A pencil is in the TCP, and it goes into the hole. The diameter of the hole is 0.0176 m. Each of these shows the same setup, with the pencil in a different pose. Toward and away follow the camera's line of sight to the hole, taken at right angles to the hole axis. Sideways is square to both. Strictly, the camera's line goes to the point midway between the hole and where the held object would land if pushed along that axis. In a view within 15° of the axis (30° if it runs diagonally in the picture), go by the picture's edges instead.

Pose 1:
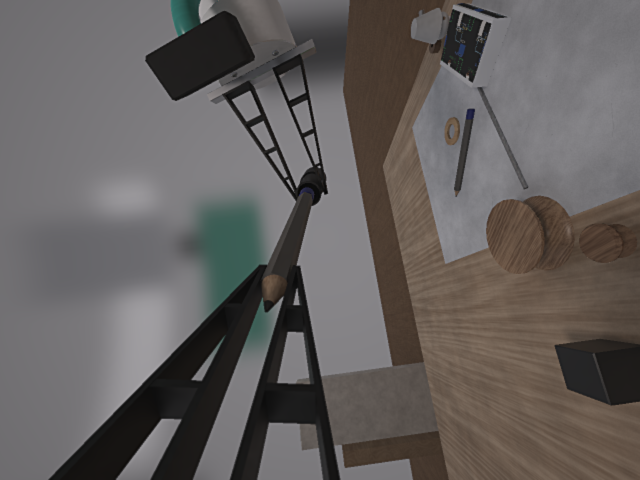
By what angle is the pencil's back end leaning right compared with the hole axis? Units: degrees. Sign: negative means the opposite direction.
1
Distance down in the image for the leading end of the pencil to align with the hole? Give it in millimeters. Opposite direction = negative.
2
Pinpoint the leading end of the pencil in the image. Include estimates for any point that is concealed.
(307, 194)
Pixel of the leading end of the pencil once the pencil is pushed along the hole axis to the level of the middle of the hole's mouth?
(308, 191)

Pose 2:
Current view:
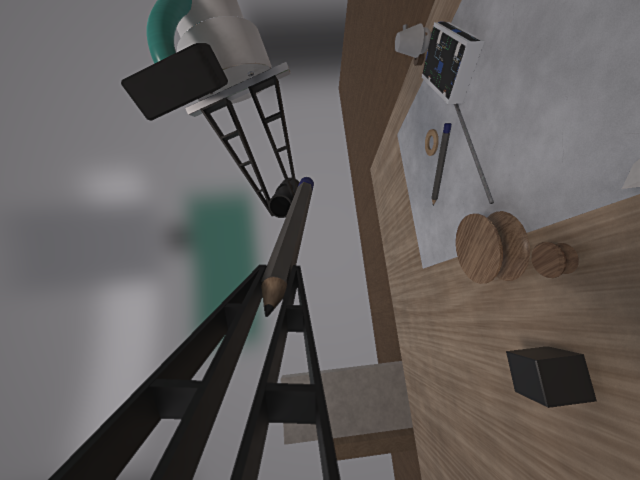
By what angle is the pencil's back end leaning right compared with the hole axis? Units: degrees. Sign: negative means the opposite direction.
2
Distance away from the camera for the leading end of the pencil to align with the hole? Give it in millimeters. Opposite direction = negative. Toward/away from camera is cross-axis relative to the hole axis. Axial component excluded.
32
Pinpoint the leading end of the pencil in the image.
(306, 183)
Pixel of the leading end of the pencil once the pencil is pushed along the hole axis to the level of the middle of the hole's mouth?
(308, 179)

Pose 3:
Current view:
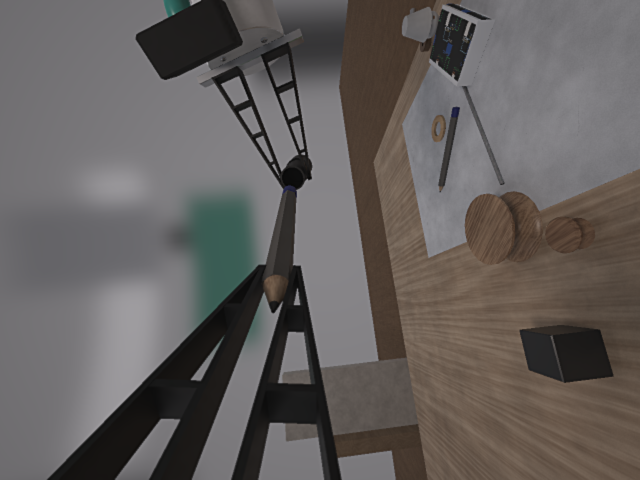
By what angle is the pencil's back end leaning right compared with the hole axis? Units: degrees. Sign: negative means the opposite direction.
6
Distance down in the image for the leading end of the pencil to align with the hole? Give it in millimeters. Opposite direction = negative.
-6
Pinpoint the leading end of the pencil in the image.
(289, 192)
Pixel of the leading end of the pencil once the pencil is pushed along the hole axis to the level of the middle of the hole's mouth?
(293, 185)

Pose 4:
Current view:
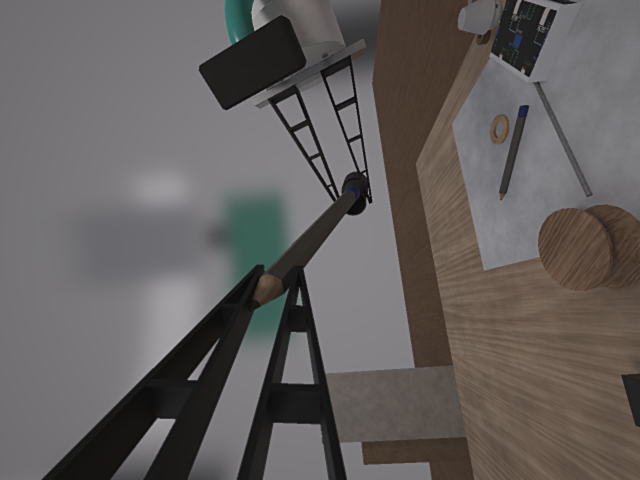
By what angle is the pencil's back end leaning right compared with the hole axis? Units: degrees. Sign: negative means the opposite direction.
-11
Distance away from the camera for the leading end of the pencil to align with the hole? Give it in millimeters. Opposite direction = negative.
8
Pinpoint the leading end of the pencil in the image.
(353, 192)
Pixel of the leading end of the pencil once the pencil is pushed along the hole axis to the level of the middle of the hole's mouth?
(353, 191)

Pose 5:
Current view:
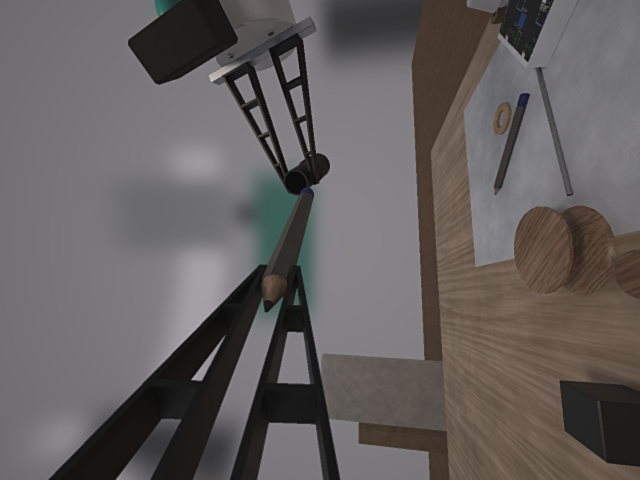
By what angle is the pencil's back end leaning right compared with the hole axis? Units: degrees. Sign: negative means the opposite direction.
13
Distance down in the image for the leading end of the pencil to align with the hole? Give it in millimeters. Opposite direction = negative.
-7
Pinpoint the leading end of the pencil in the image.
(307, 194)
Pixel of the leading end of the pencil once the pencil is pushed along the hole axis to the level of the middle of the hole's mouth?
(309, 192)

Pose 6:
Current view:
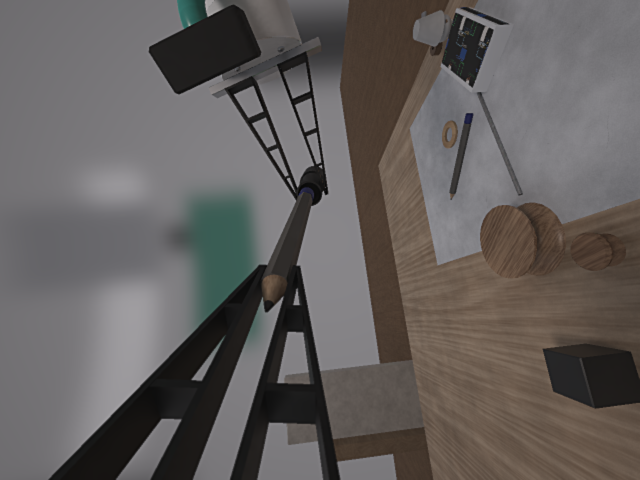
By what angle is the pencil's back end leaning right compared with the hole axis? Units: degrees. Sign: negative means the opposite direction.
0
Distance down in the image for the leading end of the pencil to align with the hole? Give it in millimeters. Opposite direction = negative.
1
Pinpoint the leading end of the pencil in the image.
(307, 194)
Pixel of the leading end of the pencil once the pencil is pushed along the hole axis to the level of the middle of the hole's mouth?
(307, 192)

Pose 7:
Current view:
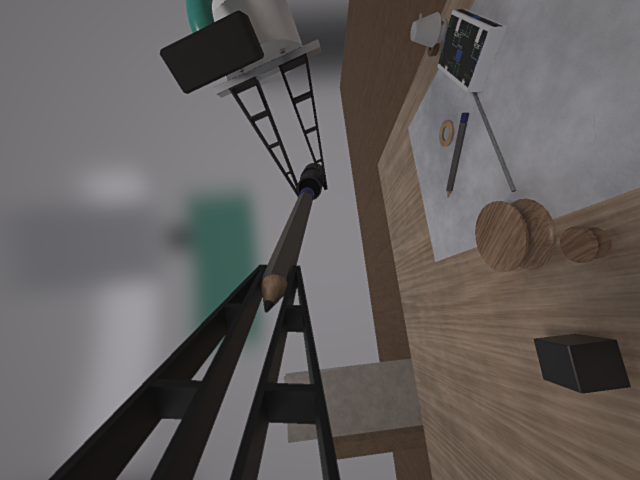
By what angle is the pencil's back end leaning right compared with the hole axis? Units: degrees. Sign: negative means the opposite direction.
0
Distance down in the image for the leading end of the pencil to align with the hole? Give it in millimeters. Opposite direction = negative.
0
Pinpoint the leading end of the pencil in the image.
(307, 194)
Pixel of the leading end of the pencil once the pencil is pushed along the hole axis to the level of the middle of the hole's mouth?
(309, 188)

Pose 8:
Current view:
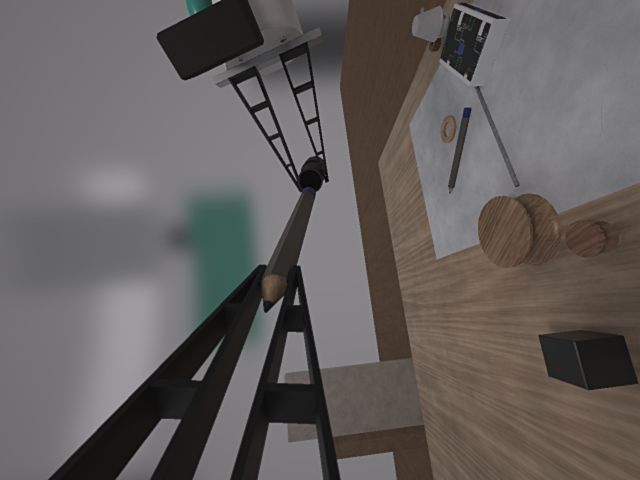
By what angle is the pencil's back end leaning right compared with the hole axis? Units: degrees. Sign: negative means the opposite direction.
-1
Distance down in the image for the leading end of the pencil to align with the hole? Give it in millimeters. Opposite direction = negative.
-6
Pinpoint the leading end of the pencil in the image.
(309, 193)
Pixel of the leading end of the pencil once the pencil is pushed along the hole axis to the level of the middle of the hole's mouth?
(310, 188)
